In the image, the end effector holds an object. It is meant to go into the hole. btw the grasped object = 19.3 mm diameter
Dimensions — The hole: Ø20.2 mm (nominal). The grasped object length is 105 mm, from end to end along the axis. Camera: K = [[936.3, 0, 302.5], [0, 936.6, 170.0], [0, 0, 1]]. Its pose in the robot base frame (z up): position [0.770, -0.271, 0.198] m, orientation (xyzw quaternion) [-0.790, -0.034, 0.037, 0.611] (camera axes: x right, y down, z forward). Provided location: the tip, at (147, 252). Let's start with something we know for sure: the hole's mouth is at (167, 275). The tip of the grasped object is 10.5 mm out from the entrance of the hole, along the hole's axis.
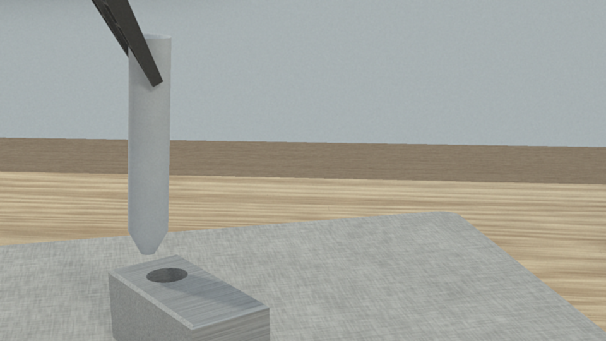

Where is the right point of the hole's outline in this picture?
(187, 273)
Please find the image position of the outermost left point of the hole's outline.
(146, 276)
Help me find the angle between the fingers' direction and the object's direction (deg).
29 degrees
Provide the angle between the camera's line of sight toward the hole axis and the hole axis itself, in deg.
69 degrees
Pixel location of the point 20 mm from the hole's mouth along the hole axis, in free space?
(164, 236)
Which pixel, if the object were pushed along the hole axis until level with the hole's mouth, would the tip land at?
(149, 272)
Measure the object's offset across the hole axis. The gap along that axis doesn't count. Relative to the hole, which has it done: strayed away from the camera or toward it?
away
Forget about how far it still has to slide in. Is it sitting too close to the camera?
No
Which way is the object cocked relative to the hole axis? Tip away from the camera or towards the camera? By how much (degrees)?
away, 2 degrees
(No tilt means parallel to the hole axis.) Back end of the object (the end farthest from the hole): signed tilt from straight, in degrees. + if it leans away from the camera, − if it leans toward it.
-2°
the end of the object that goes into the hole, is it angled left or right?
left
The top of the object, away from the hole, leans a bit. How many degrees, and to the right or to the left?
4° to the right
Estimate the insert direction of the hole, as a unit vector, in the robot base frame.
[0.00, 0.00, -1.00]
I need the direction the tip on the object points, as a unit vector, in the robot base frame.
[-0.07, 0.01, -1.00]
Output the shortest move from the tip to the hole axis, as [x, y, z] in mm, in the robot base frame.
[9.6, -2.7, 0.0]
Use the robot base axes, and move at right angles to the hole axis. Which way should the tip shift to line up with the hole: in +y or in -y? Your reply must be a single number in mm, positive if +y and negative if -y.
-2.7
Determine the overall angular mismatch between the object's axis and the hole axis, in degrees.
4 degrees
